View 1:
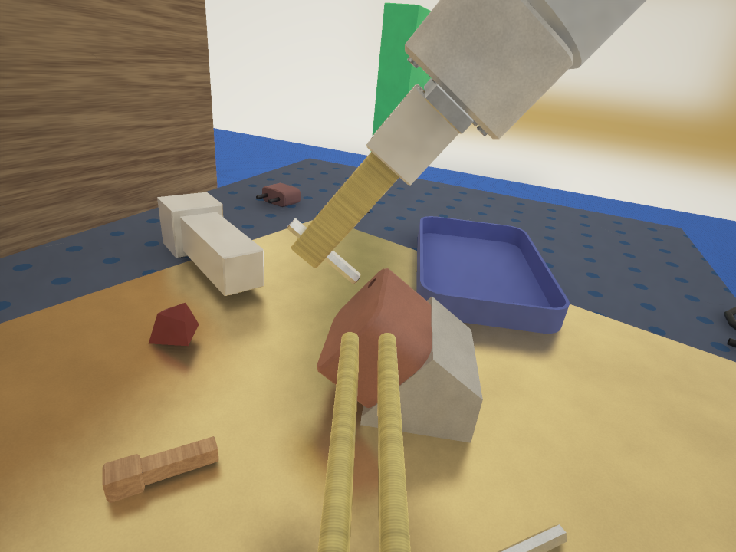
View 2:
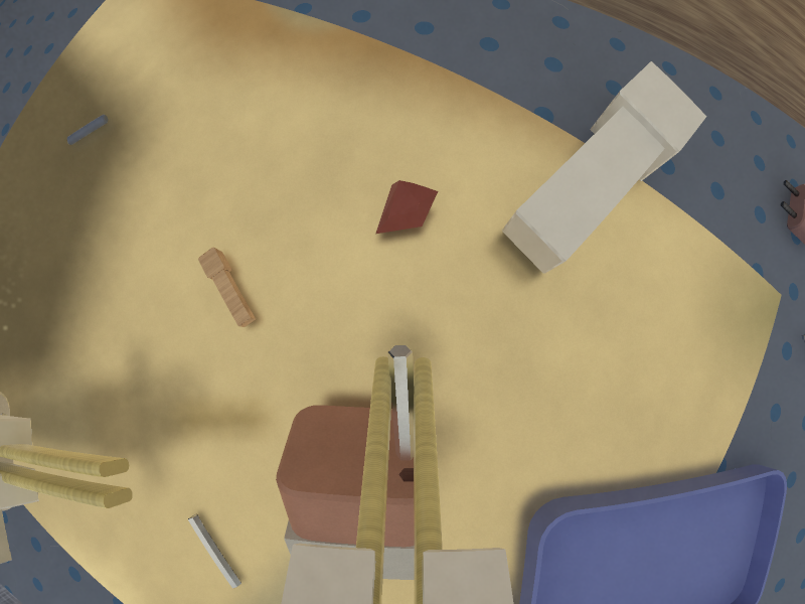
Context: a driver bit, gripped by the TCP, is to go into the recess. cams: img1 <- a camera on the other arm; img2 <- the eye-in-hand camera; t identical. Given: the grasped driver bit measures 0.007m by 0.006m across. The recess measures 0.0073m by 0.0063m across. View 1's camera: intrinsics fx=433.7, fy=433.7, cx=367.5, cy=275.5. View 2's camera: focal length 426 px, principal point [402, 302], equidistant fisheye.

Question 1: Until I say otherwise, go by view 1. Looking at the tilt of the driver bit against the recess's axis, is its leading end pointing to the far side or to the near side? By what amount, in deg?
Far side, 4 degrees
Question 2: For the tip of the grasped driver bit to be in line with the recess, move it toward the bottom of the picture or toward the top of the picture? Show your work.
Leading end at [357, 279], recess at [371, 282]
Gap along the axis ≈ 7.5 mm
Pushed straight in, it lands at [367, 287]
Its miss has a component of 6.6 px toward the bottom of the picture
Scale that way ≈ 1.84 px/mm
Offset = 6.6 / 1.84 = 3.6 mm
Answer: Up
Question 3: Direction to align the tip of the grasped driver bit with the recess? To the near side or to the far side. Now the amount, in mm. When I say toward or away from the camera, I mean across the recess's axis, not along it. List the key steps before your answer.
View 1: leading end at [357, 279], recess at [371, 282]
View 2: leading end at [405, 454], recess at [408, 474]
Let g be the gap along the axis, d the offset away from view 1's camera, and s the offset downward in view 1
s ≈ 3.6 mm
In view 1 it looks 7.4 mm out along the axis: 0.97 g + 0.22 d = 7.4
In view 2 it looks -1.3 mm across the axis (right is positive): 0.9 d - 0.44 s = -1.3
Solving: g = 7.6 mm, d = 0.3 mm
Answer: Near side, 0.3 mm
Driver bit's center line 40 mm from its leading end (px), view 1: [300, 230]
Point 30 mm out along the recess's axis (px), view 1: [329, 247]
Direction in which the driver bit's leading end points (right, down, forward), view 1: [0.73, 0.63, 0.27]
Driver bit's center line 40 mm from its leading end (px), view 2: [401, 367]
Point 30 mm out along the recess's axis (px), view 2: [411, 415]
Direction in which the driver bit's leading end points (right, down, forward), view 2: [0.04, 0.85, 0.52]
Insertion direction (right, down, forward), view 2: [-0.02, 0.88, 0.48]
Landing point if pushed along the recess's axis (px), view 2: [405, 467]
